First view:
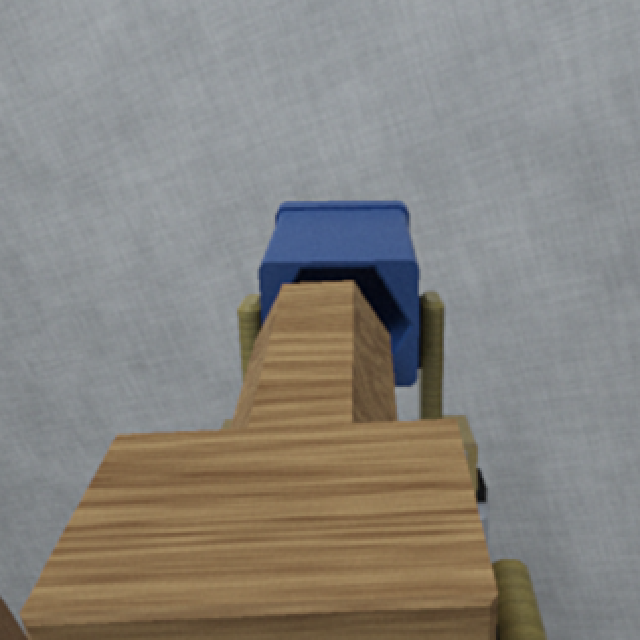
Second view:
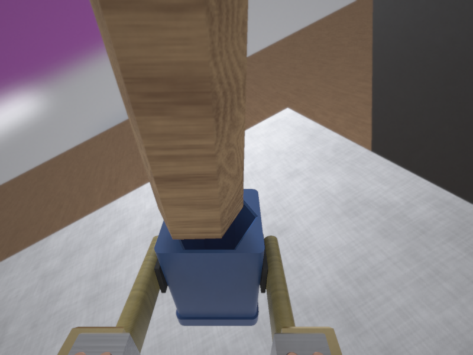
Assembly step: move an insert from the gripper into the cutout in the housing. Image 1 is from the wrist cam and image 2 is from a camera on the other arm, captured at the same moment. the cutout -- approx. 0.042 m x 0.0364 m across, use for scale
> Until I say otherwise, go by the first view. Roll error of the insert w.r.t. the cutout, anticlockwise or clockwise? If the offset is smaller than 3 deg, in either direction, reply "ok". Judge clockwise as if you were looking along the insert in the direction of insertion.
ok
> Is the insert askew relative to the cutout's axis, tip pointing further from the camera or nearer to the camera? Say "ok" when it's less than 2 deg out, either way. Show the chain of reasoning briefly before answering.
If it were straight, the insert would be seen about 22° from end-on
It's seen about 25° from end-on
Its tail end leans 25 - 22 = 3° further from the camera, so its tip points nearer to the camera
Answer: Nearer
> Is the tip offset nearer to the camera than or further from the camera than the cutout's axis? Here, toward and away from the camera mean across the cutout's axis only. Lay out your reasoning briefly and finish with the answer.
The first view: tip at (322, 338), cutout at (340, 327)
The second view: tip at (200, 207), cutout at (212, 216)
Let g be the gap along the axis, d the offset away from the first view's camera, and s the offset to the right in the first view
s ≈ -5.1 mm
In the first view it looks 3.6 mm out along the axis: 0.37 g + 0.93 d + 0.03 s = 3.6
In the second view it looks 4.6 mm out along the axis: 0.68 g - 0.71 d - 0.19 s = 4.6
Solving: g = 6.7 mm, d = 1.4 mm
Answer: Further
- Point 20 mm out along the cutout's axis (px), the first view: (339, 353)
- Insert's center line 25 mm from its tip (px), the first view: (318, 377)
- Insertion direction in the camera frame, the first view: [-0.02, -0.42, 0.91]
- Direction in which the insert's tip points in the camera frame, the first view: [-0.02, -0.45, 0.89]
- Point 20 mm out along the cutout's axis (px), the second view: (210, 184)
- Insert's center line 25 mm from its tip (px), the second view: (194, 164)
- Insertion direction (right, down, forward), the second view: [0.00, 0.79, 0.61]
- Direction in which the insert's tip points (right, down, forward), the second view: [0.00, 0.77, 0.64]
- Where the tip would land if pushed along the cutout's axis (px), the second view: (202, 217)
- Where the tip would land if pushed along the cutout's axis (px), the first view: (323, 329)
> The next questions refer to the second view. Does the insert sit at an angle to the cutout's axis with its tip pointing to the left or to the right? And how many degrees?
0 deg
